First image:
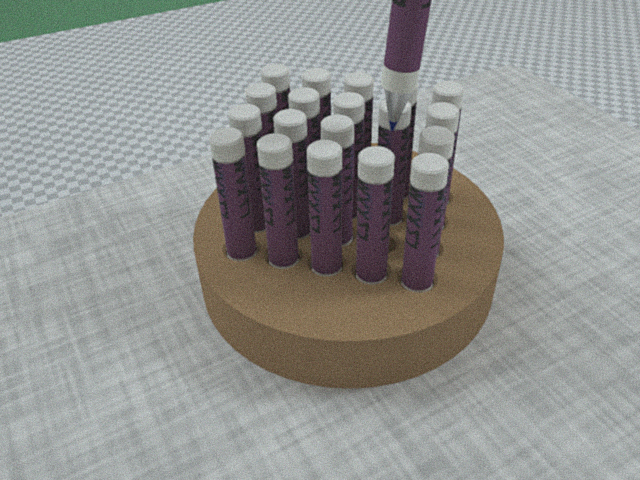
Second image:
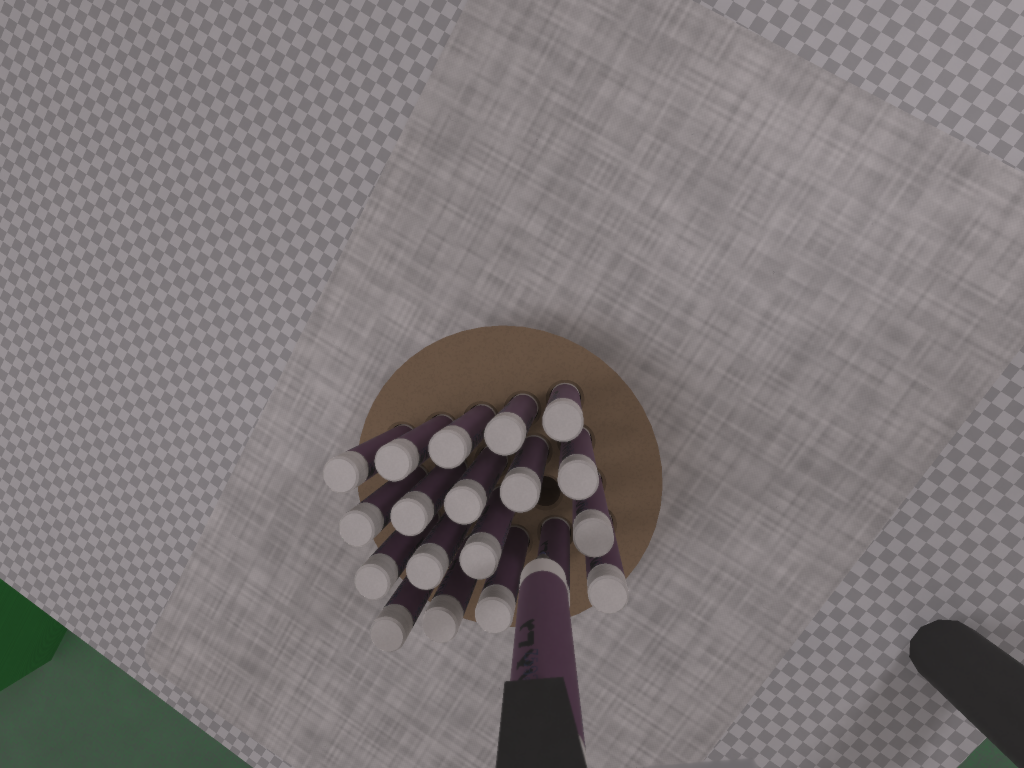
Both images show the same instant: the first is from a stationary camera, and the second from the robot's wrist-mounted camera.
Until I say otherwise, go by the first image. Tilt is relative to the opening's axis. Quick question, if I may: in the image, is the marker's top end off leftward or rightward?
It is off 5° rightward.
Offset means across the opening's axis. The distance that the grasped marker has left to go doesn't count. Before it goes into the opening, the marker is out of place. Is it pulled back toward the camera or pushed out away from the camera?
Pulled back
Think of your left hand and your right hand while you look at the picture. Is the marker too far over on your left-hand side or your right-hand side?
It's too far over on the right-hand side.
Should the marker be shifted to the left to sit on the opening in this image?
Yes
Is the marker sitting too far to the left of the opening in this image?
No
